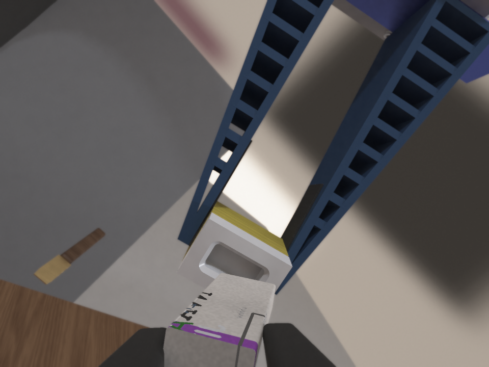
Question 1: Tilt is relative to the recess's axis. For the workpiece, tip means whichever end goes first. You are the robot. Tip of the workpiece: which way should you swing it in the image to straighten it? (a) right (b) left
b
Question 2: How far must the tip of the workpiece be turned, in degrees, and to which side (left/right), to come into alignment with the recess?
12 degrees, left
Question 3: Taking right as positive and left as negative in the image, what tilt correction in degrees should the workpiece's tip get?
-12°
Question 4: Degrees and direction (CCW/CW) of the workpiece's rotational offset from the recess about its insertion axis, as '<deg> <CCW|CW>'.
24 CCW
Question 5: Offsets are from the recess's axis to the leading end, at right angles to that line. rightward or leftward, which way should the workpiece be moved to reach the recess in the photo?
leftward
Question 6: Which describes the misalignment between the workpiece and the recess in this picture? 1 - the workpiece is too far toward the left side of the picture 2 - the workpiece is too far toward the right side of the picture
2
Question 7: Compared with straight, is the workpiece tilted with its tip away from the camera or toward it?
It's tilted with its tip away from the camera.
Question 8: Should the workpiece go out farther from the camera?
No
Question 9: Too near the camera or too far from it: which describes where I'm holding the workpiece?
Too far from it.
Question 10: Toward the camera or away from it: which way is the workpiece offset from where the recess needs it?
Away
